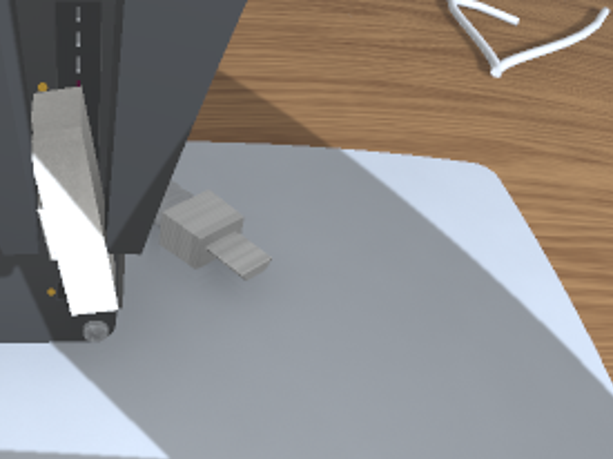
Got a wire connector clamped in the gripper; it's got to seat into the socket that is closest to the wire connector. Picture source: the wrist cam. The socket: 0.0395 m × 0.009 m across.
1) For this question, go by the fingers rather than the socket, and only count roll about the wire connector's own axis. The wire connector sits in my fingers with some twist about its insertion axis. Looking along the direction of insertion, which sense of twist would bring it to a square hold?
Clockwise
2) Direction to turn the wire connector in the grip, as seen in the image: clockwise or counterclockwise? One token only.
clockwise
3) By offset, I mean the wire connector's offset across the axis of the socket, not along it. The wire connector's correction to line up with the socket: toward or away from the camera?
Toward
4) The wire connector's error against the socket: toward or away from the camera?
Away
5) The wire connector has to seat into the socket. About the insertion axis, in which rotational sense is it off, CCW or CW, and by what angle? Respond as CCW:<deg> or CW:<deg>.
CCW:9.7
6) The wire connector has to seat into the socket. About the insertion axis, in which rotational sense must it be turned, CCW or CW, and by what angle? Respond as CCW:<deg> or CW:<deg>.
CW:9.7
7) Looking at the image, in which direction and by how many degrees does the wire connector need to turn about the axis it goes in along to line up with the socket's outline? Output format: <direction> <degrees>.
clockwise 9.7
